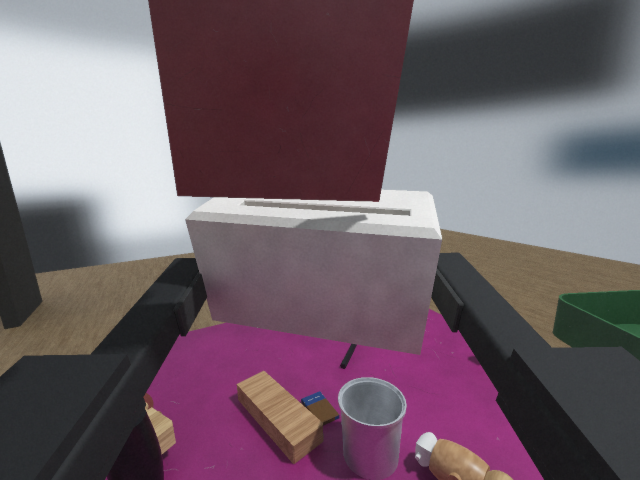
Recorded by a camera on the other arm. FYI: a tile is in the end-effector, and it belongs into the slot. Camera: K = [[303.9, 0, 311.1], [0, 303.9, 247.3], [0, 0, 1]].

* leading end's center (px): (281, 197)
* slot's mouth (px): (319, 207)
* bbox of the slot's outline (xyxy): [238, 200, 410, 215]
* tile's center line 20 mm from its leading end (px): (283, 118)
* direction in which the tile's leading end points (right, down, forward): [-0.06, 0.89, 0.46]
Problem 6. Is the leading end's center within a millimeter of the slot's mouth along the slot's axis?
no
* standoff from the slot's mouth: 7.5 mm
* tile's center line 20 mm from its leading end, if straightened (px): (274, 118)
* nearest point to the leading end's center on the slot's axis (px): (319, 183)
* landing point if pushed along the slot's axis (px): (284, 221)
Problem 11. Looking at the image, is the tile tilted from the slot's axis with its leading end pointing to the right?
no
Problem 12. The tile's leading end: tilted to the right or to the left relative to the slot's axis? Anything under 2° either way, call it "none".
left
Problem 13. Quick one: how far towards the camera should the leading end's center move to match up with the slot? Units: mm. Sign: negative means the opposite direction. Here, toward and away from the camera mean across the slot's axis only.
-9.8
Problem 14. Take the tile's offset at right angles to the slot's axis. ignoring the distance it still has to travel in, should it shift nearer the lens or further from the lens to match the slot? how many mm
further from the lens, 9.8 mm
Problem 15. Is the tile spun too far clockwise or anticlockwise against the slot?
anticlockwise
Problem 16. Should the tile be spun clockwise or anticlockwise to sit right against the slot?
clockwise
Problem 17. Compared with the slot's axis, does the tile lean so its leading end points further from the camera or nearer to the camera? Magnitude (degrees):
2° nearer
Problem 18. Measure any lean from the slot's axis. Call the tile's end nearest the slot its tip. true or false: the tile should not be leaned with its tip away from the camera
false
